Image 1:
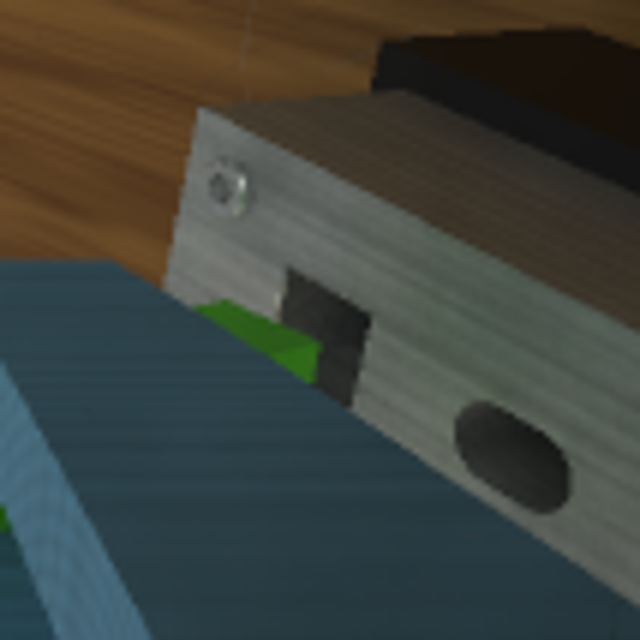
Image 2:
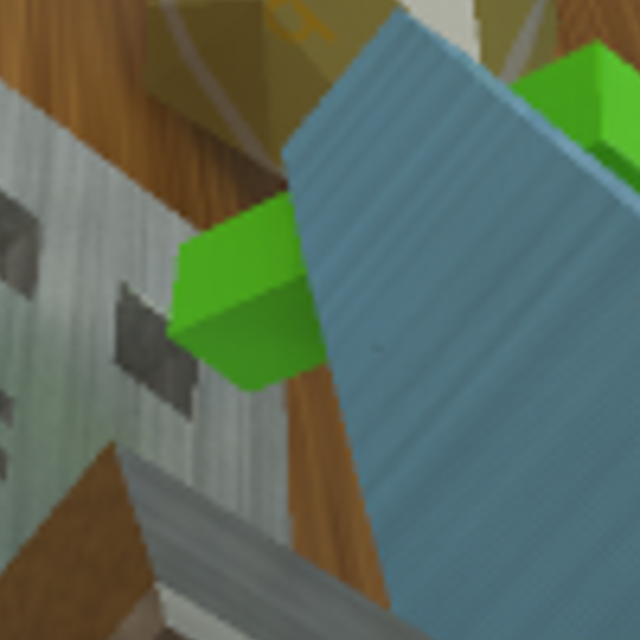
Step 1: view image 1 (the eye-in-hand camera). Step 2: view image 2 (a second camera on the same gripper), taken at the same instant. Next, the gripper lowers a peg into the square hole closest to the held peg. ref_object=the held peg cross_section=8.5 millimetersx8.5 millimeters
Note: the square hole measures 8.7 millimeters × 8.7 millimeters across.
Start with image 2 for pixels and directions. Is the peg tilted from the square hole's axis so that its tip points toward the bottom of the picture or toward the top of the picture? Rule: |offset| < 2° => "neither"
up

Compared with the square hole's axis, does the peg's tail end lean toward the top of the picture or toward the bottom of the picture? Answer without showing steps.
down

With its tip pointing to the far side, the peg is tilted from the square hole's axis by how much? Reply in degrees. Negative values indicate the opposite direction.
8

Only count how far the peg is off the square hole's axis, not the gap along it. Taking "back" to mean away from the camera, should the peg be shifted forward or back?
back
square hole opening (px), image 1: (317, 337)
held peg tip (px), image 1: (265, 367)
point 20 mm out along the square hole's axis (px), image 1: (128, 362)
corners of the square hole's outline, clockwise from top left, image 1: (287, 266), (370, 315), (349, 410), (267, 358)
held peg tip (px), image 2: (211, 319)
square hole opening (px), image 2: (157, 351)
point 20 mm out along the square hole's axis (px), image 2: (337, 229)
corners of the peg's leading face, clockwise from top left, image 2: (177, 245), (255, 302), (246, 395), (165, 336)
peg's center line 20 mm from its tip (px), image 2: (405, 231)
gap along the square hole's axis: 7.2 mm
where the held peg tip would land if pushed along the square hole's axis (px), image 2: (148, 361)
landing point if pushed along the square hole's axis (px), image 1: (332, 358)

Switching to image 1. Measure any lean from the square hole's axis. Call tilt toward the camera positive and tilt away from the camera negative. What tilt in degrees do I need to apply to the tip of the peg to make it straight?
+9°

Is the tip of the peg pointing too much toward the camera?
No
